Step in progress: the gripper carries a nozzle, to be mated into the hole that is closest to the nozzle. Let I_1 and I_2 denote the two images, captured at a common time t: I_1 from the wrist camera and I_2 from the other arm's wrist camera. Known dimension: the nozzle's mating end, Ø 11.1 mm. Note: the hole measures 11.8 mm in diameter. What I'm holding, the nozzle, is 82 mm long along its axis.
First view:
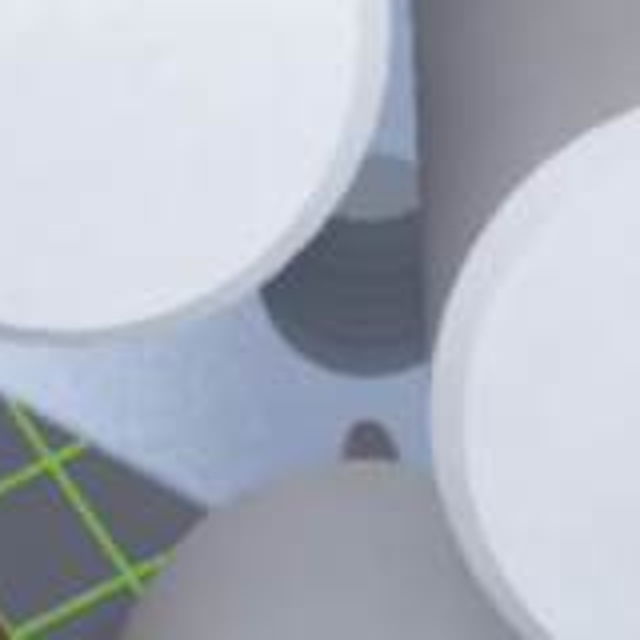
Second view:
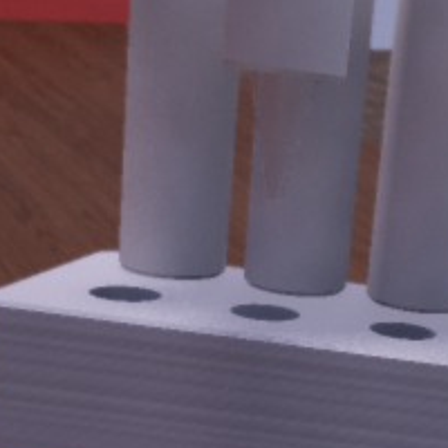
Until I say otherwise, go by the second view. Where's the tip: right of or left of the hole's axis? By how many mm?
0 mm

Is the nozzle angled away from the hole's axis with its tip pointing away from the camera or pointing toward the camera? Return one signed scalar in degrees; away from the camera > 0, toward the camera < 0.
0
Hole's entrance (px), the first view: (368, 265)
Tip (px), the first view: (368, 444)
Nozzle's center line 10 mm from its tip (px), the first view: (368, 559)
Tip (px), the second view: (274, 200)
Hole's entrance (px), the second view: (265, 312)
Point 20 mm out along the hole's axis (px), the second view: (274, 197)
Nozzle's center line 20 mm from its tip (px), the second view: (284, 79)
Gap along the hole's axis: 19 mm
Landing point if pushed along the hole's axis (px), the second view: (265, 312)
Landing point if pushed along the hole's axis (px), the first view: (368, 266)
